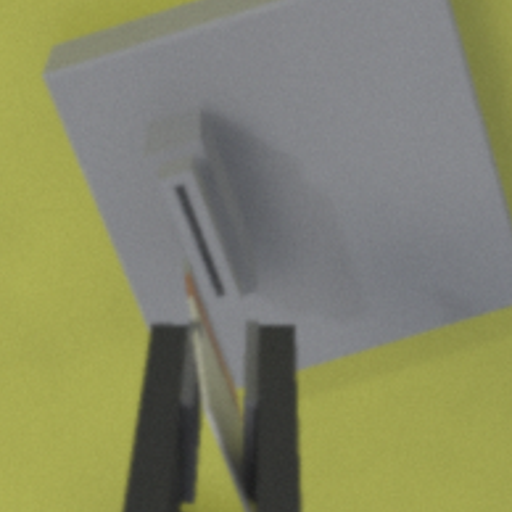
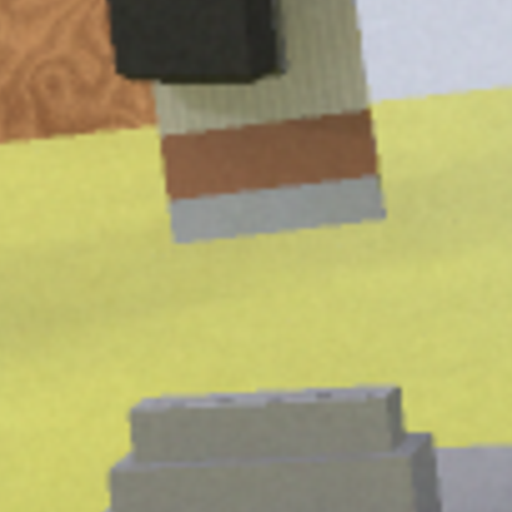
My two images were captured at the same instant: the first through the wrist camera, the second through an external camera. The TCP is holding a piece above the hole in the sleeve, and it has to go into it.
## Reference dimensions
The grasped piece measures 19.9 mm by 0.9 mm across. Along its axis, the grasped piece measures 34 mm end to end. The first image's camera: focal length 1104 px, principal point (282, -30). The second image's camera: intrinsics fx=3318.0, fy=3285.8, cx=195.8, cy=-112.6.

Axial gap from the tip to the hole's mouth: 15 mm
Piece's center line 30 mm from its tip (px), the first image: (231, 459)
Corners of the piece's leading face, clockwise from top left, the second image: (173, 244), (176, 243), (386, 219), (384, 219)
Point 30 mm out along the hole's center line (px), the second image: (224, 74)
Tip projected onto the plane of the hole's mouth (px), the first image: (209, 260)
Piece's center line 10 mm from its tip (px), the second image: (264, 122)

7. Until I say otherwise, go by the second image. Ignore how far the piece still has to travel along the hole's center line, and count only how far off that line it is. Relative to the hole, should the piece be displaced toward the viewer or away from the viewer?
Away from the viewer

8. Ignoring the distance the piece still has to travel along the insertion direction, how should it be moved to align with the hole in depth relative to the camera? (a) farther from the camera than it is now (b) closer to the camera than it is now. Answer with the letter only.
a
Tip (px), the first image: (209, 320)

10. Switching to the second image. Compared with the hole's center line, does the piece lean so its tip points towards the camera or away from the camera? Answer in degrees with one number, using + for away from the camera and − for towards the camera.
-7

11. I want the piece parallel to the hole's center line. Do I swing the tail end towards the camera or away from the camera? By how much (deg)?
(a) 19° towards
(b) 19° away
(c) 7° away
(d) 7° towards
d
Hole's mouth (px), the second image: (263, 397)
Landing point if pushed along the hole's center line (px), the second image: (298, 395)
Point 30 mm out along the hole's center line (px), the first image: (198, 370)

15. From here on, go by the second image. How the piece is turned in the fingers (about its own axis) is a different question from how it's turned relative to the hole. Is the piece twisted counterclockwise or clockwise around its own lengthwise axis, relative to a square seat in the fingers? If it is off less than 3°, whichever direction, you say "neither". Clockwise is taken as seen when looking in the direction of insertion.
Counterclockwise
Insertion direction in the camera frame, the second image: [0.12, 0.99, 0.06]
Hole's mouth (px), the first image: (201, 243)
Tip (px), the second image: (279, 231)

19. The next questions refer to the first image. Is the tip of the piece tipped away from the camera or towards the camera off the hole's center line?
Away

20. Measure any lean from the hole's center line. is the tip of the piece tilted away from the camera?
yes
